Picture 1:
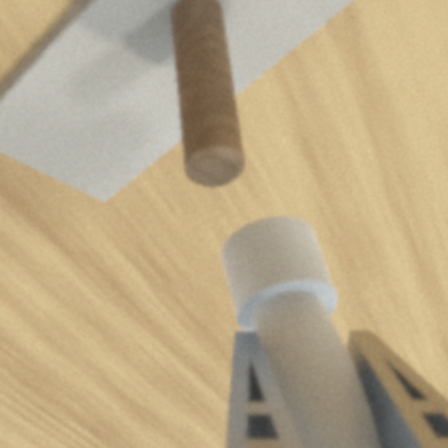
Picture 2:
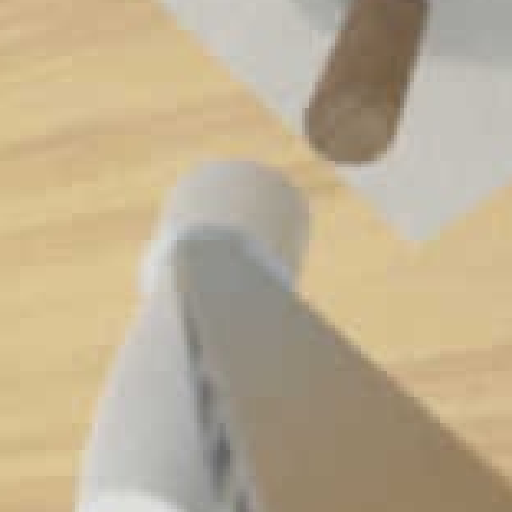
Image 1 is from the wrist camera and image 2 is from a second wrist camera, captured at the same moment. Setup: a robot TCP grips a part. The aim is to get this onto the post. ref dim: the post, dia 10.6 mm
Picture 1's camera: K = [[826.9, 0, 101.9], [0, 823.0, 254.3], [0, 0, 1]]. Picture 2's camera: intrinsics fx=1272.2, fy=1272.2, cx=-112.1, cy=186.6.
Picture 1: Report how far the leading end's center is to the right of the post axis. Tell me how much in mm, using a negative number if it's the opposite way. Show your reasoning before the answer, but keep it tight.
Leading end at (267, 246), post at (215, 173)
Gap along the axis ≈ 8.8 mm
Pushed straight on, it lands at (261, 207)
Its miss has a component of 40.7 px to the right
Scale that way ≈ 5.69 px/mm
Offset = 40.7 / 5.69 = 7.2 mm
=> 7.2
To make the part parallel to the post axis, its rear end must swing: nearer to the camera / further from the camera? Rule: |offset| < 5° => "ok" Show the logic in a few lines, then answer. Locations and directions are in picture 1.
If it were straight, the part would be seen about 55° from end-on
It's seen about 54° from end-on
Its rear end leans 55 - 54 = 1° nearer to the camera, so its leading end points further from the camera
=> ok
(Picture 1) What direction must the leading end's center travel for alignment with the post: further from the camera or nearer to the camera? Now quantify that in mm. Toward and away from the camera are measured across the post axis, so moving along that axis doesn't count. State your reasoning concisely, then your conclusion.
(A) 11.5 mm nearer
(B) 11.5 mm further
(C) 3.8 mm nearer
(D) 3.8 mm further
Picture 1: leading end at (267, 246), post at (215, 173)
Picture 2: leading end at (238, 218), post at (347, 130)
Let g be the gap along the axis, d the offset away from picture 1's camera, and s the offset to the right in picture 1
s ≈ 7.2 mm
In picture 1 it looks 14.0 mm out along the axis: 0.76 g + 0.65 d - 0.02 s = 14.0
In picture 2 it looks -8.4 mm across the axis (right is positive): -0.94 d + 0.34 s = -8.4
Solving: g = 8.7 mm, d = 11.5 mm
=> A
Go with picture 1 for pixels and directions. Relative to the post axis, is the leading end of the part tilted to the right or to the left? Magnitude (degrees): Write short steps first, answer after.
Leading end at (267, 246)
30 mm back along its center line: (313, 395)
If it were straight, that would be at (291, 401)
The difference has a component of 22.0 px to the right
At about 6.57 px/mm, that's 22.0 / 6.57 = 3.3 mm
Its rear end leans asin(3.3 / 30) = 6° that way, so its leading end points to the left
=> left, 6°
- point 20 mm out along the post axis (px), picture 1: (226, 268)
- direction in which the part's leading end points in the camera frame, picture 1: [-0.12, -0.78, 0.61]
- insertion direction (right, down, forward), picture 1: [-0.01, -0.82, 0.58]
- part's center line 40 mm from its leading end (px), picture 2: (165, 454)
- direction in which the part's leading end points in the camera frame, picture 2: [0.38, -0.54, 0.75]
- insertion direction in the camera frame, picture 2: [0.43, -0.44, 0.79]
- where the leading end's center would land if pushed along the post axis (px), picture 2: (253, 185)
